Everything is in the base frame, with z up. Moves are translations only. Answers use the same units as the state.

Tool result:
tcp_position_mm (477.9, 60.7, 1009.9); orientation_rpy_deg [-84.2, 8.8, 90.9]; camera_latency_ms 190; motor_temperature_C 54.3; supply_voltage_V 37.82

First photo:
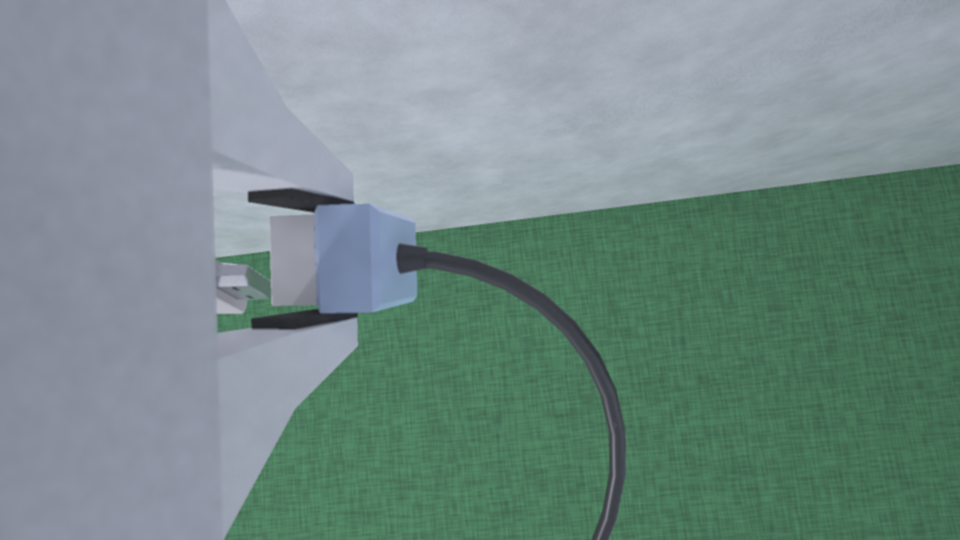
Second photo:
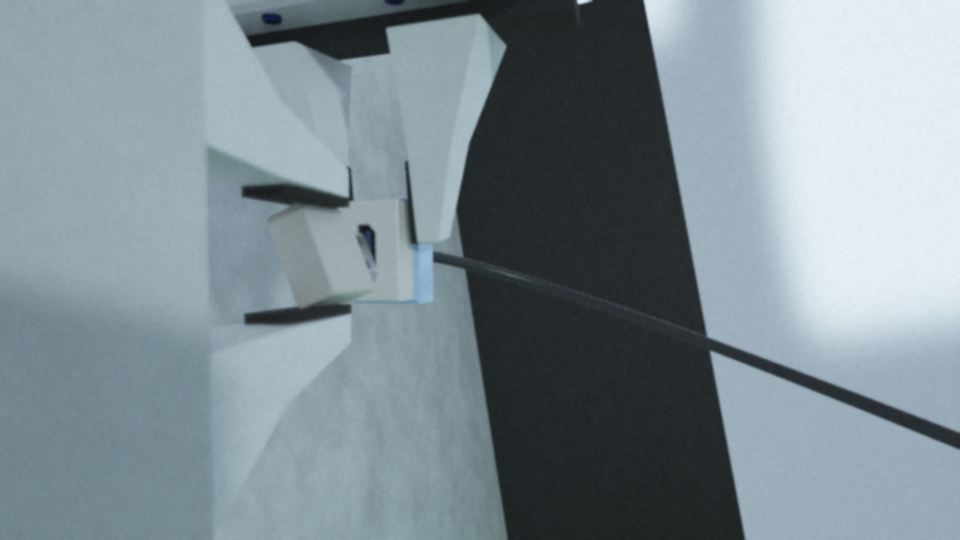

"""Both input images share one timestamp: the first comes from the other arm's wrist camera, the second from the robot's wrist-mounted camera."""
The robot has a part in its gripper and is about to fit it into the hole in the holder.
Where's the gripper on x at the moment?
477.9
